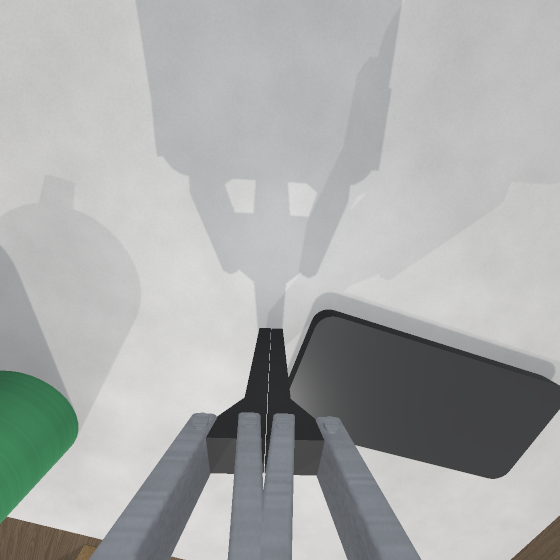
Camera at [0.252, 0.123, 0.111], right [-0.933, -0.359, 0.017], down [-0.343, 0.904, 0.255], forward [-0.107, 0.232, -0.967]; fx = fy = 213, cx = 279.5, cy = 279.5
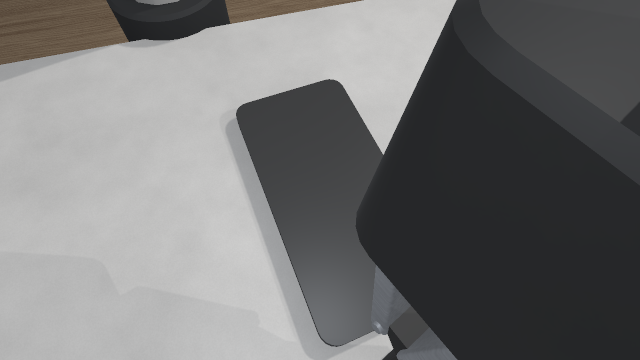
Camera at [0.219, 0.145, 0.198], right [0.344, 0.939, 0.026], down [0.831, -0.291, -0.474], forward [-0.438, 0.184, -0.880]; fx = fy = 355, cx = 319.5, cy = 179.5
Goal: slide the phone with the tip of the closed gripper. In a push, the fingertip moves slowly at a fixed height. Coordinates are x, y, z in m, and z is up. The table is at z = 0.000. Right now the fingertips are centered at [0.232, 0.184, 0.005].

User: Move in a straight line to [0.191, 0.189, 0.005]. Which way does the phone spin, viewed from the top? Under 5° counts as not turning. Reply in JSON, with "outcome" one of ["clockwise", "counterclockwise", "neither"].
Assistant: {"outcome": "neither"}
